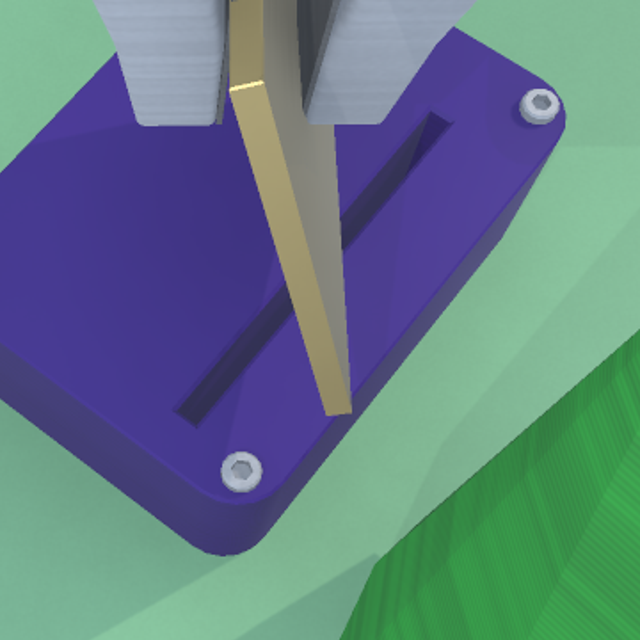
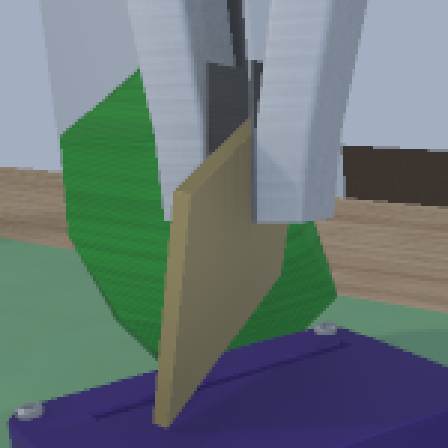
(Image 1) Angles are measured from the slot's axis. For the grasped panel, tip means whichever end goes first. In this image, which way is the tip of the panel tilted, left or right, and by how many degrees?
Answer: Right, 20 degrees
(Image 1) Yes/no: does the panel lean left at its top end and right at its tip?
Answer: yes
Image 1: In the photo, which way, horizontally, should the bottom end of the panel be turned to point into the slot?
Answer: Left
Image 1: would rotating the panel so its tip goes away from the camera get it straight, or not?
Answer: yes
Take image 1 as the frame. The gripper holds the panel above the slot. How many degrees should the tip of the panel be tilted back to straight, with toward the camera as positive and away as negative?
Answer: -8°
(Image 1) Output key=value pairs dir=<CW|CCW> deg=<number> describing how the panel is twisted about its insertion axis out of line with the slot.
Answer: dir=CCW deg=38
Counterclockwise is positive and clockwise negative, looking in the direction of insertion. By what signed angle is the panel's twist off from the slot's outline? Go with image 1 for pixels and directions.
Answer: +38°
